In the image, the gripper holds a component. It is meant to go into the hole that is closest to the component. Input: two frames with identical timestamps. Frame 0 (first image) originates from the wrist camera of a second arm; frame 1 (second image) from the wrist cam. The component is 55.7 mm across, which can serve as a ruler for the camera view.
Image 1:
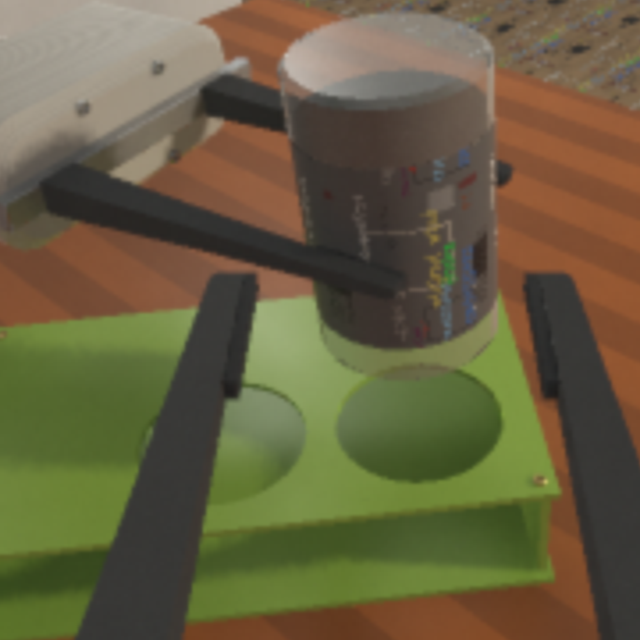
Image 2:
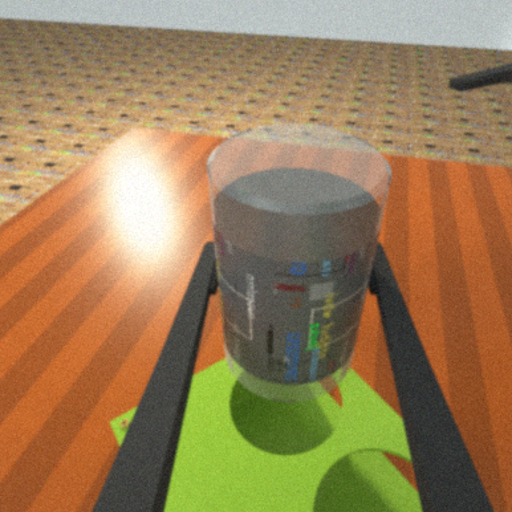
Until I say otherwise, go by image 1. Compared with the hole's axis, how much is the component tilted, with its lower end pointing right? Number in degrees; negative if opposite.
1

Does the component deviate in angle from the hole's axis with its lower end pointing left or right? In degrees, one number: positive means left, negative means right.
-1

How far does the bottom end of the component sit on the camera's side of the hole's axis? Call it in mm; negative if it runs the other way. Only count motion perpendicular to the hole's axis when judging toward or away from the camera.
0.3

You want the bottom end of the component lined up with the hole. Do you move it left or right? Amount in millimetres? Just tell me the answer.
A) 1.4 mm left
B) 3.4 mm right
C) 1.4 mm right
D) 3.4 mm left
C

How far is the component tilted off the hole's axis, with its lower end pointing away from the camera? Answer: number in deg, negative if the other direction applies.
1

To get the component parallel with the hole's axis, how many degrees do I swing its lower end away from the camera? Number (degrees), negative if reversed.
-1
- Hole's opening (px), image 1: [418, 419]
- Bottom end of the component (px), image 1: [409, 323]
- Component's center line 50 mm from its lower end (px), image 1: [396, 187]
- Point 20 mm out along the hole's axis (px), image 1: [416, 375]
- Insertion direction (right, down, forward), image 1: [0.06, 0.80, 0.60]
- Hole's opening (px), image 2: [286, 398]
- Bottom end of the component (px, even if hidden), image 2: [289, 346]
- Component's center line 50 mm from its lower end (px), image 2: [294, 260]
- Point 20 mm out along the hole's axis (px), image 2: [286, 374]
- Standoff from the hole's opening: 41.8 mm
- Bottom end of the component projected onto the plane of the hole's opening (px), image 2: [288, 400]
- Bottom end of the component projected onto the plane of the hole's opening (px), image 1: [414, 419]

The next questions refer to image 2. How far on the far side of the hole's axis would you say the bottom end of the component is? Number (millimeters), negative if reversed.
-1.0
